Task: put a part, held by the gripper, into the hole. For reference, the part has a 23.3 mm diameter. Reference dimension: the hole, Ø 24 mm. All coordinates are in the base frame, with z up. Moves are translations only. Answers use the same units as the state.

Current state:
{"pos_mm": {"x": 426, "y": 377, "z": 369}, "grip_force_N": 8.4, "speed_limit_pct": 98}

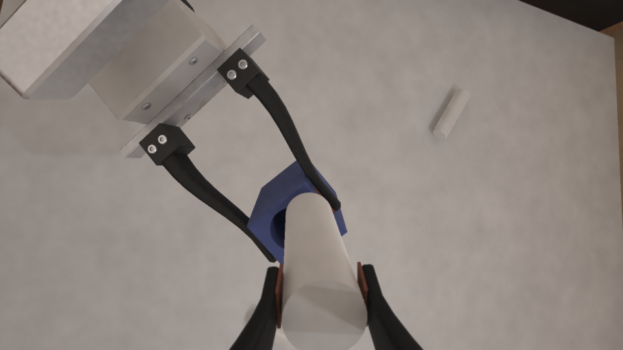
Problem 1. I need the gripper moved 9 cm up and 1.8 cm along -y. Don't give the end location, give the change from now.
{"x": 0, "y": -18, "z": 90}
